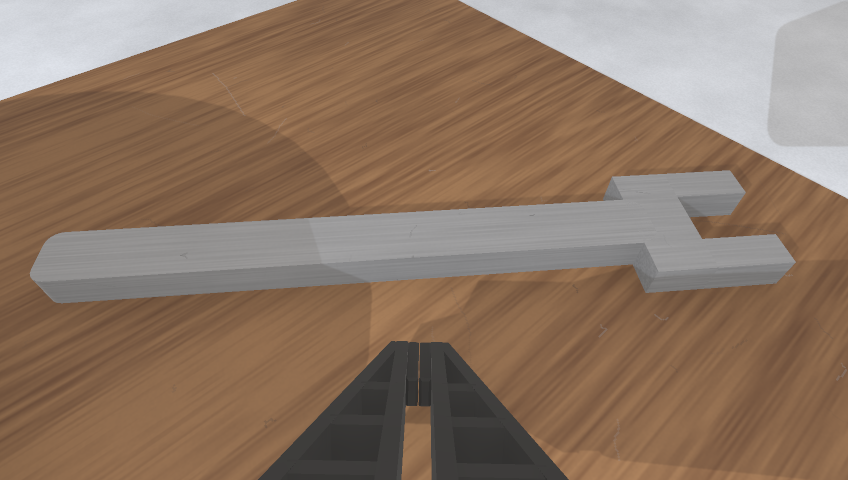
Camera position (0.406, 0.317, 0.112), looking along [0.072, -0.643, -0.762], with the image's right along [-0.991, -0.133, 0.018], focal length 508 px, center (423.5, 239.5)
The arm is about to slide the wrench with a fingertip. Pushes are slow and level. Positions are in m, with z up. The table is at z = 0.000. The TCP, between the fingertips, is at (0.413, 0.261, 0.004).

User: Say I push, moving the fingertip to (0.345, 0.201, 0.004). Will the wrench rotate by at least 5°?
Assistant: Yes

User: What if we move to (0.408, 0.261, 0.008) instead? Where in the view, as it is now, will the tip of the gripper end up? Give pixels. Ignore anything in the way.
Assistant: (441, 349)
